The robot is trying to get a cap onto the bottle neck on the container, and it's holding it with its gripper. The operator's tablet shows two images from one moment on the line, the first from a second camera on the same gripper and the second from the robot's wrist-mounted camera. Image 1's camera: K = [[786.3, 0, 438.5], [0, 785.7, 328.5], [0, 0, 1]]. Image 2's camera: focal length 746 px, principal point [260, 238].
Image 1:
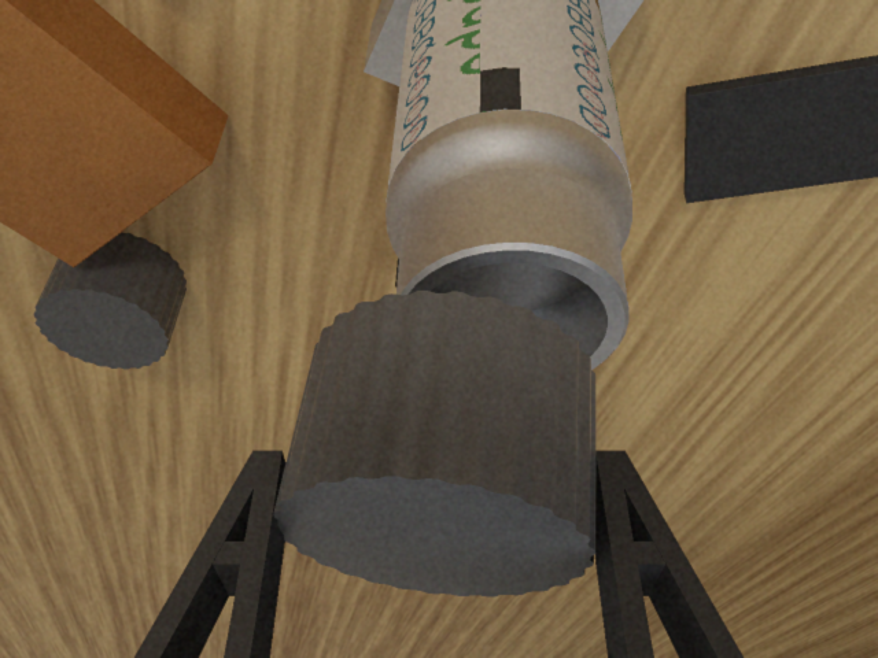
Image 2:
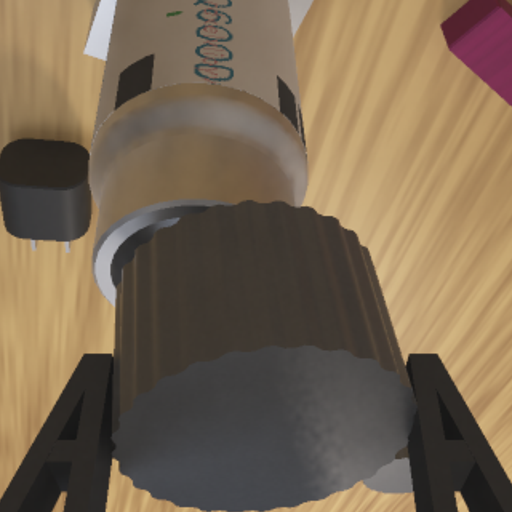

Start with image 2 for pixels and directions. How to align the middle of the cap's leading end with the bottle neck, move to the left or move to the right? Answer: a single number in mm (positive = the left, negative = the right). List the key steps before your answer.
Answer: Leading end at [247, 298], bottle neck at [197, 275]
Gap along the axis ≈ 8.2 mm
Pushed straight on, it lands at [246, 263]
Its miss has a component of 49.5 px to the right
Scale that way ≈ 5.28 px/mm
Offset = 49.5 / 5.28 = 9.4 mm
So: +9.4
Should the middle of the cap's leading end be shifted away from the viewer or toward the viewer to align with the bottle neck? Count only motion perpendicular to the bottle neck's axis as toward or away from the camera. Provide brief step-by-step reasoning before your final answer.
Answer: Image 2: leading end at [247, 298], bottle neck at [197, 275]
Image 1: leading end at [453, 377], bottle neck at [510, 328]
Let g be the gap along the axis, d the offset away from image 2's camera, and s the offset to the right in image 2
s ≈ 9.4 mm
In image 2 it looks 3.8 mm out along the axis: 0.77 g + 0.63 d - 0.03 s = 3.8
In image 1 it looks 7.9 mm out along the axis: 0.78 g - 0.62 d - 0.08 s = 7.9
Solving: g = 8.2 mm, d = -3.6 mm
So: away
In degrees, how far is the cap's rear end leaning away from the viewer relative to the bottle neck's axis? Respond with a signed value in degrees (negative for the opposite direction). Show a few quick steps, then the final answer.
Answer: If it were straight, the cap would be seen about 52° from end-on
It's seen about 49° from end-on
Its rear end leans 52 - 49 = 3° toward the viewer, so its leading end points away from the viewer
So: -3
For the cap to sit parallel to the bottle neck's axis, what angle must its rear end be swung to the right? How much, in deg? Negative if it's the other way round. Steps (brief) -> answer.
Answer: Leading end at [247, 298]
20 mm back along its center line: [260, 390]
If it were straight, that would be at [250, 395]
The difference has a component of 9.2 px to the right
At about 6.15 px/mm, that's 9.2 / 6.15 = 1.5 mm
Its rear end leans asin(1.5 / 20) = 4° that way, so its leading end points to the left
So: -4
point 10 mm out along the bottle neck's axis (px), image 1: [511, 376]
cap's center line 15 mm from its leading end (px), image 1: [443, 458]
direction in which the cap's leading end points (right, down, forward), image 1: [0.11, -0.81, 0.57]
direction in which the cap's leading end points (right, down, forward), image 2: [-0.11, -0.69, 0.71]
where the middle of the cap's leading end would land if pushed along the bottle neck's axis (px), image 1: [454, 338]
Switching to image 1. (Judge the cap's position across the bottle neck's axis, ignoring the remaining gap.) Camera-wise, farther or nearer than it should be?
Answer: Farther
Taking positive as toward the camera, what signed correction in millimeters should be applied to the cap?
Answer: +2.9 mm
